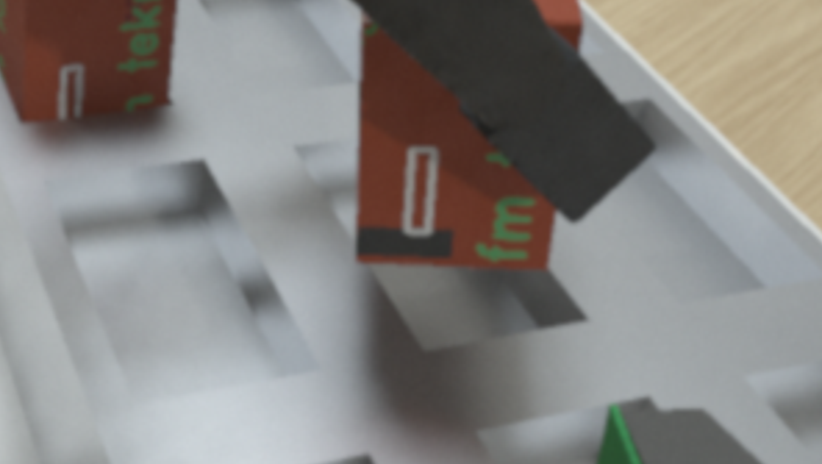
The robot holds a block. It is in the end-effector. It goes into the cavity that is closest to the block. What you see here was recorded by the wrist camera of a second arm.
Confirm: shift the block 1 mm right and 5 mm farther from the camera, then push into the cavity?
No. Tilt the block's top 6 degrees right and 5 degrees farther from the camera, pivoting on its leading end. Turn it 24 degrees counterclockwise, as seen from its top. Then make that move, and slide it straight in.
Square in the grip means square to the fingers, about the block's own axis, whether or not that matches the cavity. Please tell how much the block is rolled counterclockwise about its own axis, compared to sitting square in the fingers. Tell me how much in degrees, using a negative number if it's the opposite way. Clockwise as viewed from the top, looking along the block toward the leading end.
-30
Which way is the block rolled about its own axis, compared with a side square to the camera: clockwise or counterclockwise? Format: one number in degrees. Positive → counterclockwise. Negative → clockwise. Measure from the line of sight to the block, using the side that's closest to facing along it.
5
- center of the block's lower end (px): [444, 154]
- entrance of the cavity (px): [432, 228]
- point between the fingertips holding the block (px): [466, 44]
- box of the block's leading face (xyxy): [358, 58, 544, 270]
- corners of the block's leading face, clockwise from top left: [361, 58], [519, 61], [544, 270], [358, 263]
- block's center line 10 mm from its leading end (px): [448, 105]
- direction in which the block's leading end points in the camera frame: [0.05, 0.78, 0.62]
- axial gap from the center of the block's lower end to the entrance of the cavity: 19 mm
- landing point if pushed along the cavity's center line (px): [424, 245]
